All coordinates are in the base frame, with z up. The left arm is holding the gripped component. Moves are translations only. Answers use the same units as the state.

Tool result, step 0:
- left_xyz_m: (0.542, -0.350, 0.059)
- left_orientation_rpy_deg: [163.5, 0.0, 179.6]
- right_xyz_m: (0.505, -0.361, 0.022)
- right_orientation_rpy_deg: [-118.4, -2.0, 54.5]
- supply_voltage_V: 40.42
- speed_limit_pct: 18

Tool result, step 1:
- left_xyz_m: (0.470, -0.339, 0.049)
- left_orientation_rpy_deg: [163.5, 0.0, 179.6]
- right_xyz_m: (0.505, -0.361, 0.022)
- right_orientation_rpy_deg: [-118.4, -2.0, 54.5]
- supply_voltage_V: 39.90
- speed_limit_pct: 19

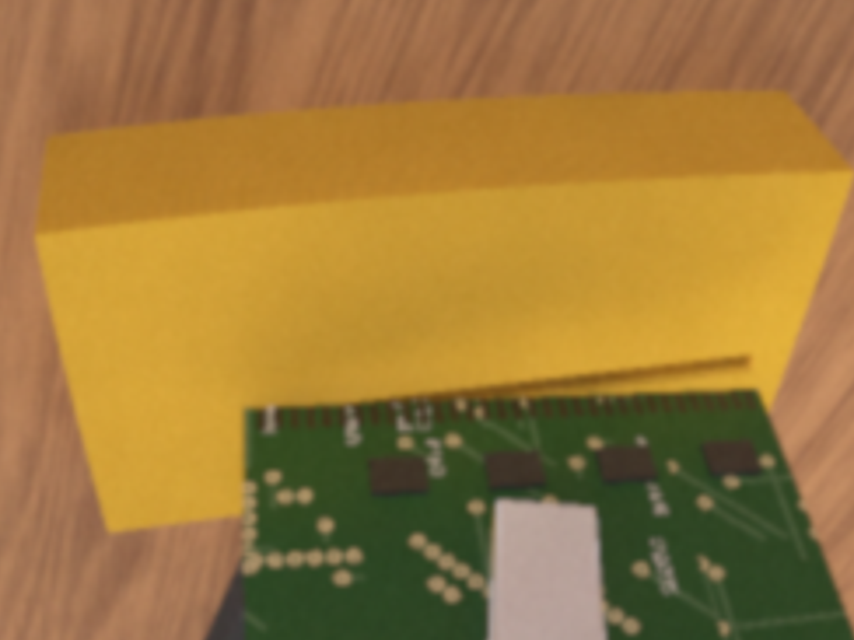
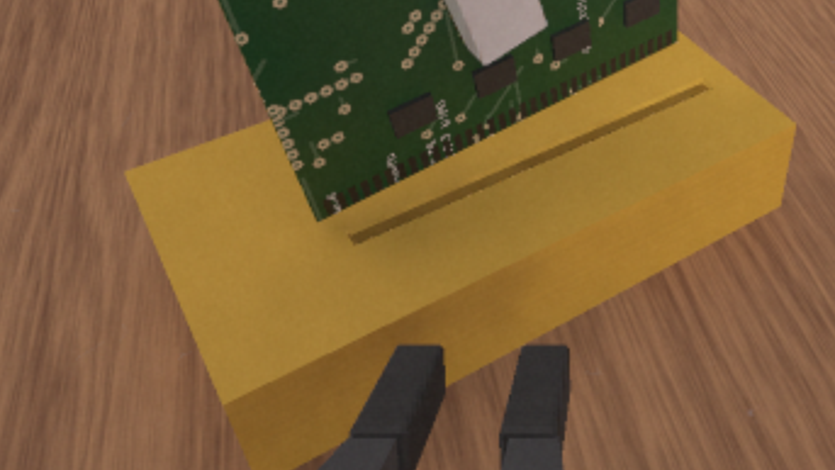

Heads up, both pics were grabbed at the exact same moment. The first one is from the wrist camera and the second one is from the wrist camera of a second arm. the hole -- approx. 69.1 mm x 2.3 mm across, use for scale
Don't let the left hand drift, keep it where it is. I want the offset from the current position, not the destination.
(0.000, 0.000, 0.000)
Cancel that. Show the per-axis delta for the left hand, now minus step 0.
(-0.072, 0.011, -0.010)
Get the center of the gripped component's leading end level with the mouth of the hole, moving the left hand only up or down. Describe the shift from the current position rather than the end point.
(0.000, 0.000, -0.006)
